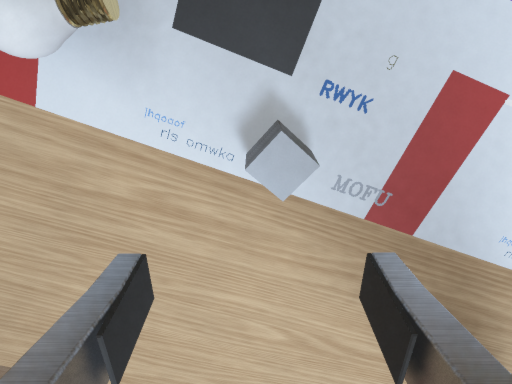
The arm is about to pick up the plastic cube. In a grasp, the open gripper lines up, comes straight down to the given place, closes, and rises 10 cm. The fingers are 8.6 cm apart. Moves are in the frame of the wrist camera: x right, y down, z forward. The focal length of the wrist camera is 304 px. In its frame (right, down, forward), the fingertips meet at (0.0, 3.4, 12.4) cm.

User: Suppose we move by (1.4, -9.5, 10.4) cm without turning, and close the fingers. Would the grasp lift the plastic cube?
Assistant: No.
